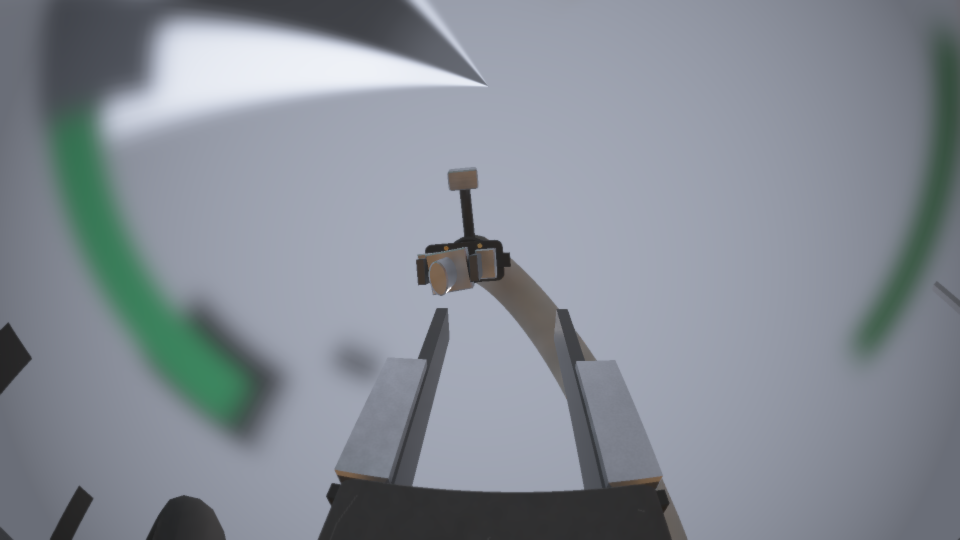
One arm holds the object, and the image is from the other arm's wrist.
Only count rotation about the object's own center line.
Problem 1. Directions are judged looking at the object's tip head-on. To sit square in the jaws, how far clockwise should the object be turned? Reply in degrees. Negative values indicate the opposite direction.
+6
